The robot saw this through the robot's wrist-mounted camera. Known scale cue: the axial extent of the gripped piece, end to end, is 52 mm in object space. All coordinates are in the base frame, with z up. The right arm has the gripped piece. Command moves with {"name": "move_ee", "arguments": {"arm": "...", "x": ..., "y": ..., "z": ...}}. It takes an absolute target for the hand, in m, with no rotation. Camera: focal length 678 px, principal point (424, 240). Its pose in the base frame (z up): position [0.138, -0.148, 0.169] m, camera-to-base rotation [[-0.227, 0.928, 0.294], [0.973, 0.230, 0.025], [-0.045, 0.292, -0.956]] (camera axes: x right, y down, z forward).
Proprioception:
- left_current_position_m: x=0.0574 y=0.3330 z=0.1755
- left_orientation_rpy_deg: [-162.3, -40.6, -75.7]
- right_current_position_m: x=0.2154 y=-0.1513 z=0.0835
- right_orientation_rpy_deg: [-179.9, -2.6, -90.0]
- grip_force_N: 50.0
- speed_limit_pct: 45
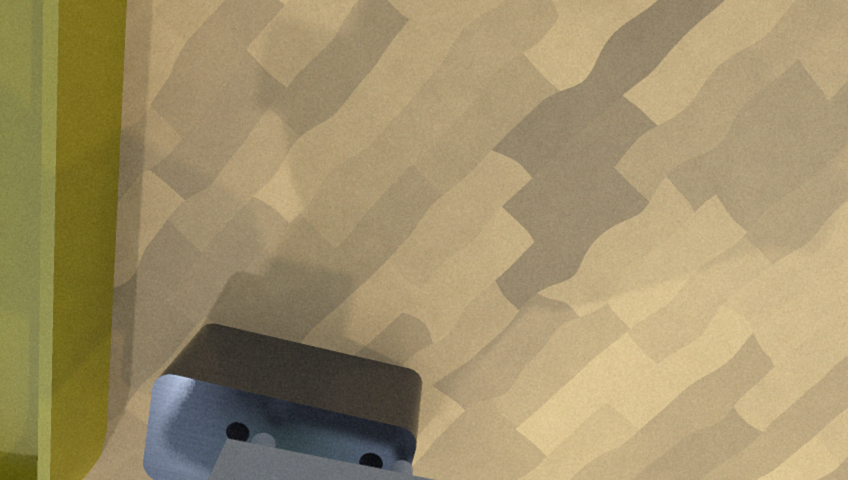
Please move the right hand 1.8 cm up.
{"name": "move_ee", "arguments": {"arm": "right", "x": 0.2154, "y": -0.1513, "z": 0.1015}}
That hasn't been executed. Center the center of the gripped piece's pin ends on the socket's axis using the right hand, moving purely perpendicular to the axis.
{"name": "move_ee", "arguments": {"arm": "right", "x": 0.2174, "y": -0.1572, "z": 0.0835}}
